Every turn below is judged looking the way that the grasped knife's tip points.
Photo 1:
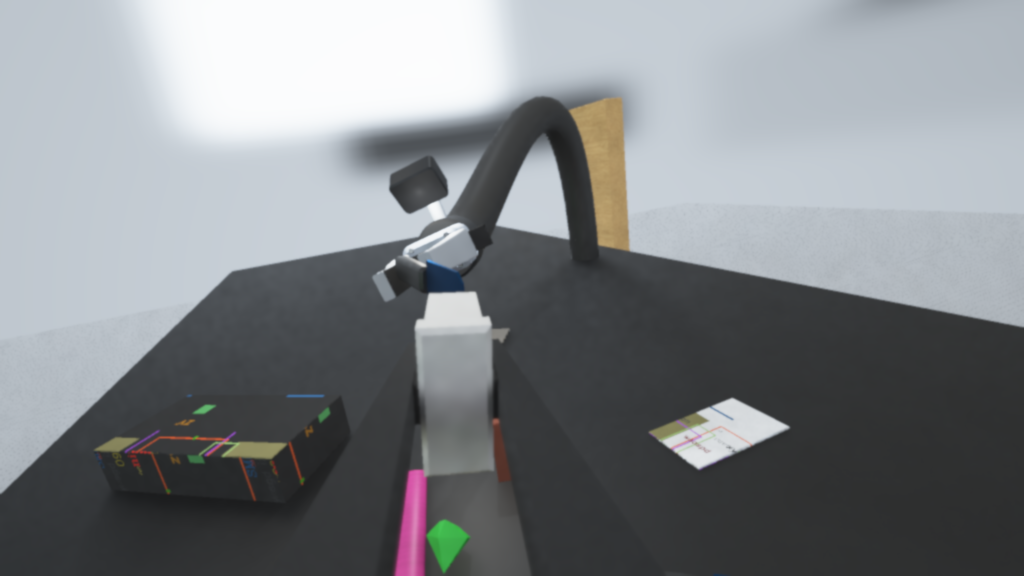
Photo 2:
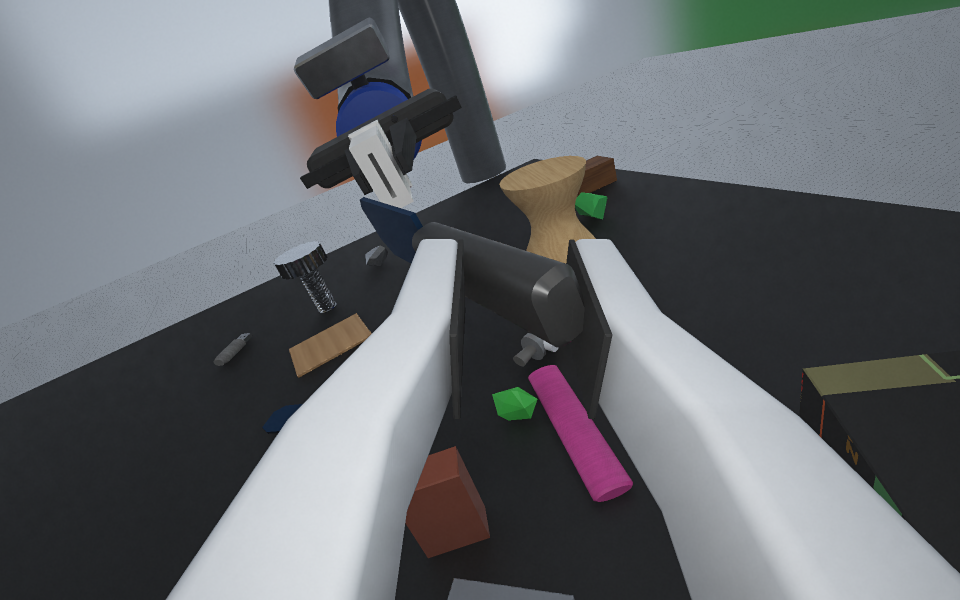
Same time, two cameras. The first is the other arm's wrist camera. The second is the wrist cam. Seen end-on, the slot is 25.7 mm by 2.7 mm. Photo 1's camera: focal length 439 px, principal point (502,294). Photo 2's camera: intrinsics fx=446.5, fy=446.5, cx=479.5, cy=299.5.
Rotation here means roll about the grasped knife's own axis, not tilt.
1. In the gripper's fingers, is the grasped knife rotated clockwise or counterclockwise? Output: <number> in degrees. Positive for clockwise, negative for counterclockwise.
-28
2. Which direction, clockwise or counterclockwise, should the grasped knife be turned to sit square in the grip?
clockwise
